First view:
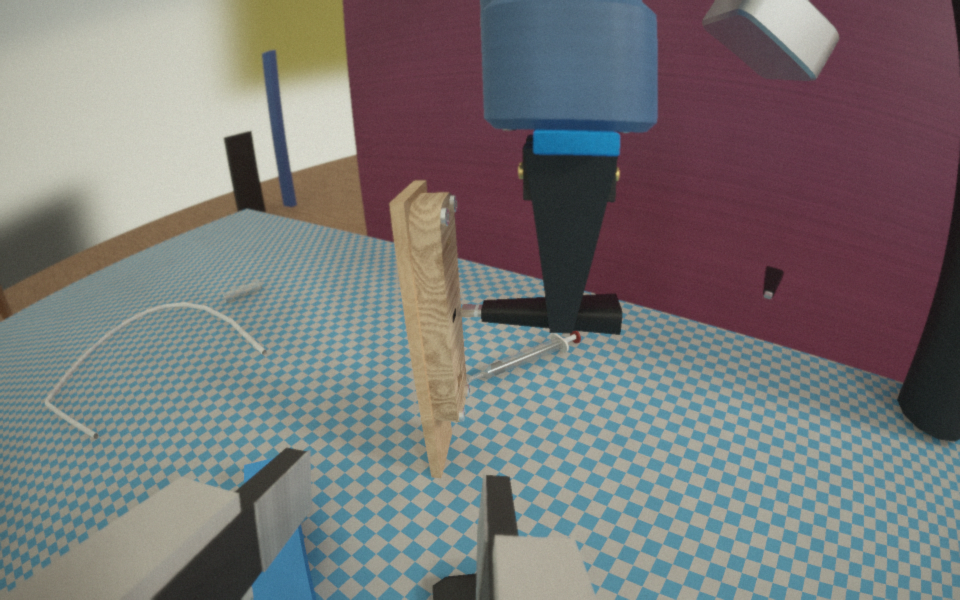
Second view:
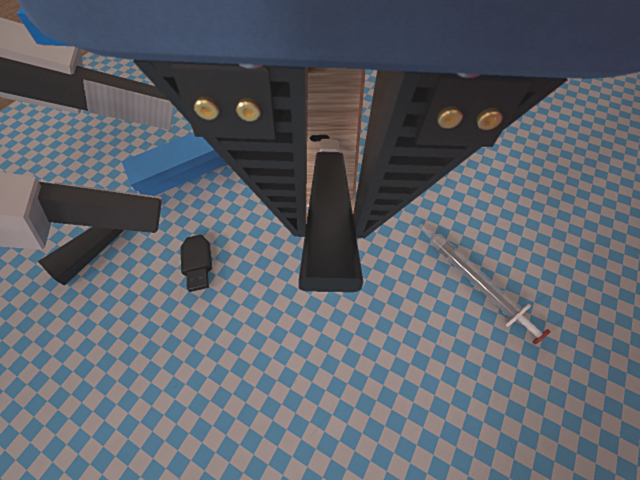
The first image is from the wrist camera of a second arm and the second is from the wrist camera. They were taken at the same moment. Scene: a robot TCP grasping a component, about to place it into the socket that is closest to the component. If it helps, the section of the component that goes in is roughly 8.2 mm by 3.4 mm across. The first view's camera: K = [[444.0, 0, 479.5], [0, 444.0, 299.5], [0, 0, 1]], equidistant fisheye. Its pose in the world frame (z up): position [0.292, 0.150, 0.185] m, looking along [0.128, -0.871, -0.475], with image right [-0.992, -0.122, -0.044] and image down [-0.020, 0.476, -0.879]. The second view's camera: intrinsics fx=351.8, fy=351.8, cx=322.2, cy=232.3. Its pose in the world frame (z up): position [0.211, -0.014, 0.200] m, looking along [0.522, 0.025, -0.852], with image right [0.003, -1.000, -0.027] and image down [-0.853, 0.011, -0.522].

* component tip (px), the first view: (462, 310)
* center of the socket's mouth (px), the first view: (454, 315)
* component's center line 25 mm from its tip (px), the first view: (520, 311)
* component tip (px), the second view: (329, 141)
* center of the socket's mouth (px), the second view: (319, 138)
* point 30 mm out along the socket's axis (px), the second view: (319, 192)
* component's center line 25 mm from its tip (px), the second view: (329, 187)
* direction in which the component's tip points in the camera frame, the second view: [0.00, -0.85, 0.52]
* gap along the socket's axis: 3 mm
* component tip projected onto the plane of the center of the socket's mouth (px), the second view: (329, 137)
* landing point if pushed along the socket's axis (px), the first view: (455, 310)
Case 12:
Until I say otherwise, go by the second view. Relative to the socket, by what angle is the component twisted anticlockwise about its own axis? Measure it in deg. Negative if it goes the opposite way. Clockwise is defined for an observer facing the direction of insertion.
-4
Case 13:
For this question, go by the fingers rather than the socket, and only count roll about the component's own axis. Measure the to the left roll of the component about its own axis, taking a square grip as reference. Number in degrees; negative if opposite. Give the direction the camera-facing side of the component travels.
0
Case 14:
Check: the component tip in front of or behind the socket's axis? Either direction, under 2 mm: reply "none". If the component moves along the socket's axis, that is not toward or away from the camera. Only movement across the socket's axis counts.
none
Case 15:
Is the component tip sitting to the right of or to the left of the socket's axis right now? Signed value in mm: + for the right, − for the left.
4
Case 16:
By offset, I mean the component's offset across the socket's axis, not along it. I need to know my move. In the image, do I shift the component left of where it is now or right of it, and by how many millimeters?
Left of it, 4 mm
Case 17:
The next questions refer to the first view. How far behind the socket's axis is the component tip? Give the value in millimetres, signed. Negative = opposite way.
3
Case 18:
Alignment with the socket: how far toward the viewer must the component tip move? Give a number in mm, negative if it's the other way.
3
